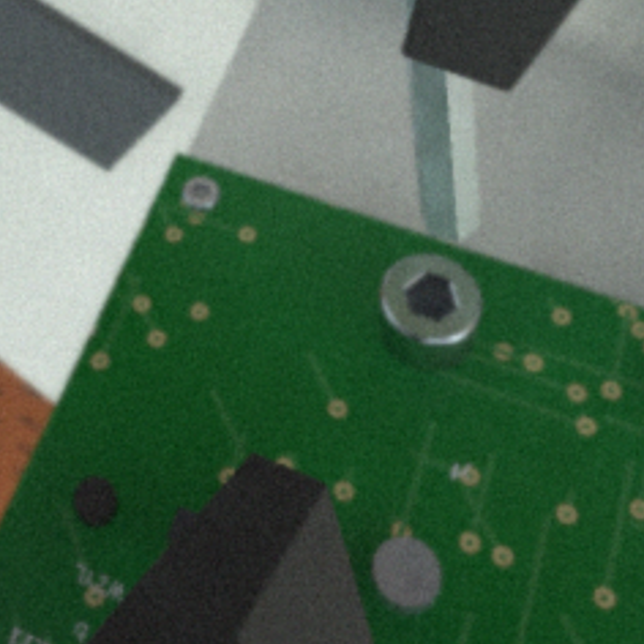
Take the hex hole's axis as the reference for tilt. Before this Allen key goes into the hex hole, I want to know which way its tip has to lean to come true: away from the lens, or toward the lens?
Away from the lens
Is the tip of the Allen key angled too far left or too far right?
Too far right
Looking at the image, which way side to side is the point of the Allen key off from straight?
Right
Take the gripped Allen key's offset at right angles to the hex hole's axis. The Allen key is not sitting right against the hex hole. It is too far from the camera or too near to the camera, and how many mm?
Too near to the camera, by 10.6 mm.
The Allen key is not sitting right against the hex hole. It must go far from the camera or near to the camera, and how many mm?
Far from the camera, by 10.6 mm.
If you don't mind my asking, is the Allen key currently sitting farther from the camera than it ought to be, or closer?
closer
